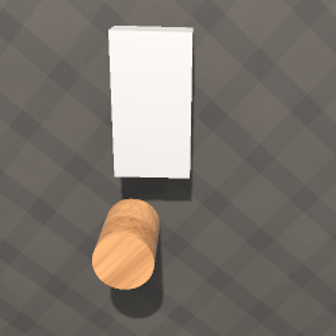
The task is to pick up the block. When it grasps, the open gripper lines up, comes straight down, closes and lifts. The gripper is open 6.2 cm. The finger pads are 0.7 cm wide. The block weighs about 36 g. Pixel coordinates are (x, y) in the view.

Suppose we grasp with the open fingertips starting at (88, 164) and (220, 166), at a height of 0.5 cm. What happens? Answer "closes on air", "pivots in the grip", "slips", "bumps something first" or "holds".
holds
